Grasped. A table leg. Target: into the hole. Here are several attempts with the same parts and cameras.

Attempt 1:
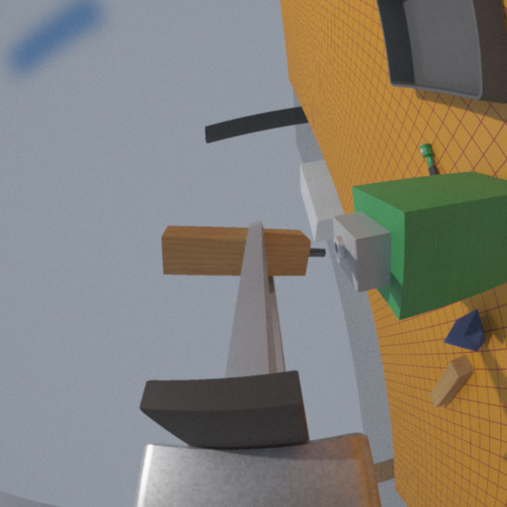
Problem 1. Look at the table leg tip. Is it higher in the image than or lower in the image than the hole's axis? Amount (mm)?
1.4 mm lower
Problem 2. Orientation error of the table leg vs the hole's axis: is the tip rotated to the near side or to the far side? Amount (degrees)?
16° to the far side
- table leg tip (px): (324, 252)
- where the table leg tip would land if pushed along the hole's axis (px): (336, 250)
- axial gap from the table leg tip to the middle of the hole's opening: 7.9 mm

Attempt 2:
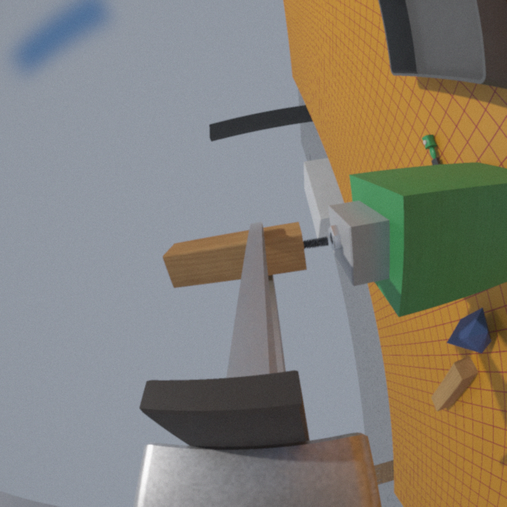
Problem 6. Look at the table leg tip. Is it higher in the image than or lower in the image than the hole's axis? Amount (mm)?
1.1 mm lower
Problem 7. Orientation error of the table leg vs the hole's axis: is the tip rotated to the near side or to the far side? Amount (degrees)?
2° to the near side
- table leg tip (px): (327, 240)
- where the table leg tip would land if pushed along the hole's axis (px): (331, 240)
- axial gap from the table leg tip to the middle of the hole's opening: 2.4 mm

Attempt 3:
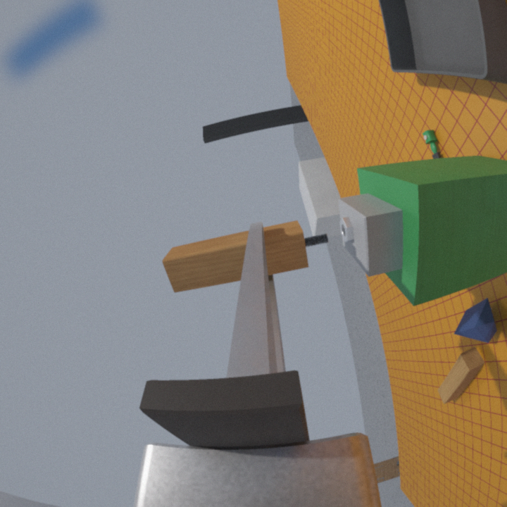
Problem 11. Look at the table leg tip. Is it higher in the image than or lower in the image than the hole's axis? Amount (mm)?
2.4 mm lower
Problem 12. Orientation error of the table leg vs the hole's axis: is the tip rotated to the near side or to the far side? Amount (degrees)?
0°
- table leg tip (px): (327, 238)
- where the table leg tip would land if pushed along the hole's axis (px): (343, 234)
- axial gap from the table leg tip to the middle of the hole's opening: 10.0 mm

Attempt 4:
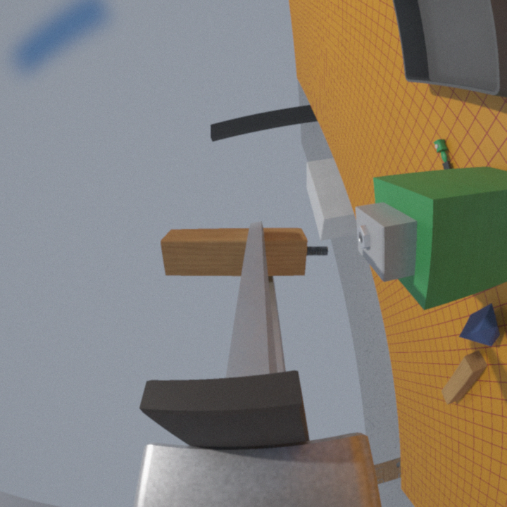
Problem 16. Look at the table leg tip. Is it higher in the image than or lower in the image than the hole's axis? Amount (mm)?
4.2 mm lower
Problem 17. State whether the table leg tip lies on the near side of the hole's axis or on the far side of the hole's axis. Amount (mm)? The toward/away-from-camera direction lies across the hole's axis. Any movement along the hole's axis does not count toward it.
2.1 mm to the near side
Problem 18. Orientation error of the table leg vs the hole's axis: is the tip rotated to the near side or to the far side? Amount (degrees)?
6° to the far side
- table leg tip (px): (327, 250)
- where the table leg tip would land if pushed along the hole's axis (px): (362, 244)
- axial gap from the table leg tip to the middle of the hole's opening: 23.1 mm

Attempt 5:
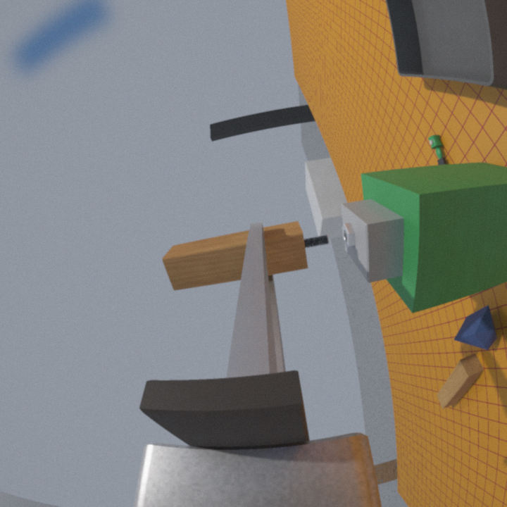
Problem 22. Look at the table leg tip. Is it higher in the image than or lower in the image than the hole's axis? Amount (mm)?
0.0 mm
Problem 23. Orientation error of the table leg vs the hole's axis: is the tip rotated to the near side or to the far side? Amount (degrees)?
0°
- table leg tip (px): (327, 239)
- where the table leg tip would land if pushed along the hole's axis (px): (345, 236)
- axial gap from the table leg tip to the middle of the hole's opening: 11.0 mm

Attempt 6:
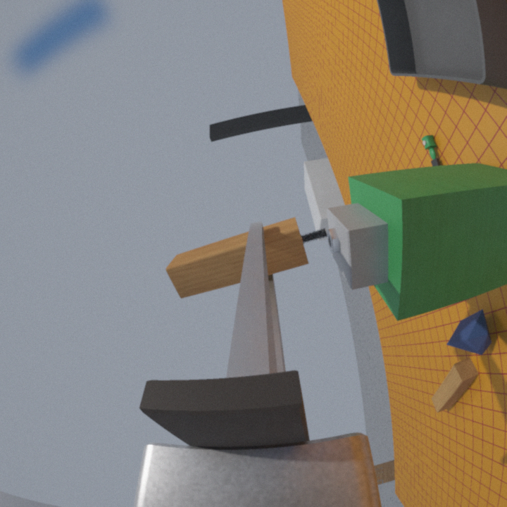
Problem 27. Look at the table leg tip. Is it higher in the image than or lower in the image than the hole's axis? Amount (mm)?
5.7 mm higher
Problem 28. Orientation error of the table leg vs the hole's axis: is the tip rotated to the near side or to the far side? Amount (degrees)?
4° to the near side
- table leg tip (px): (326, 232)
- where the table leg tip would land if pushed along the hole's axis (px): (328, 231)
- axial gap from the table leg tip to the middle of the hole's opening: 1.1 mm

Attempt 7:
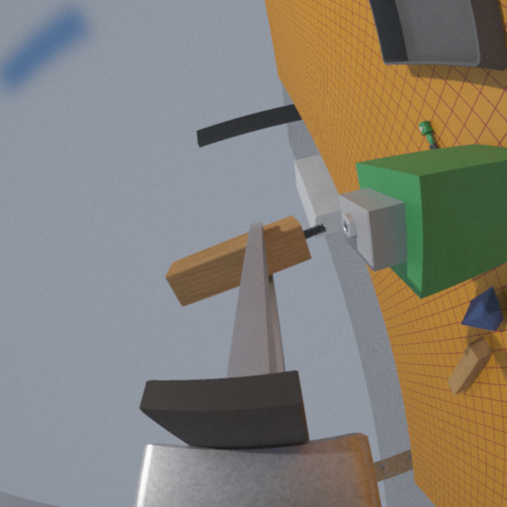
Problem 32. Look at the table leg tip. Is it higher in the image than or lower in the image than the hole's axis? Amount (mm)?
2.7 mm higher
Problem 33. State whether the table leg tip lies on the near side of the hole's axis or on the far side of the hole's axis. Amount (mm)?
5.8 mm to the far side
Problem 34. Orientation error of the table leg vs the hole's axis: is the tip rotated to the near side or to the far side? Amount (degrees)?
2° to the far side
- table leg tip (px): (324, 227)
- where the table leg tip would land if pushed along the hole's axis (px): (342, 222)
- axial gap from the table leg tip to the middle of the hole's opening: 11.1 mm

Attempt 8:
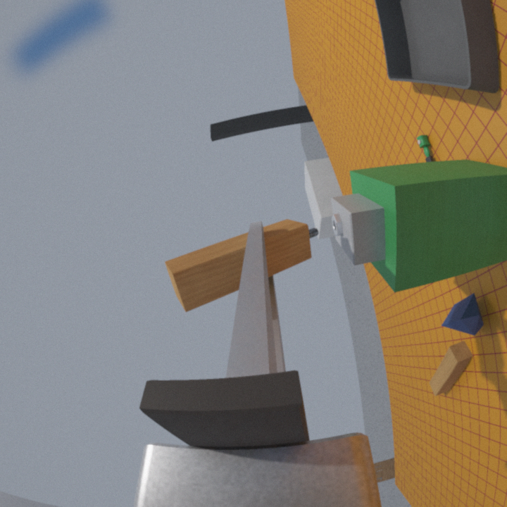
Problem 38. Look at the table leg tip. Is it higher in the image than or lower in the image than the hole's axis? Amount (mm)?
1.7 mm lower
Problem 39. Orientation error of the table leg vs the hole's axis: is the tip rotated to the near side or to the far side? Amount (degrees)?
31° to the far side
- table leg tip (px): (315, 231)
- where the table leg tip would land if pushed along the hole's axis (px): (334, 228)
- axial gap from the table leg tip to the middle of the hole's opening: 13.3 mm
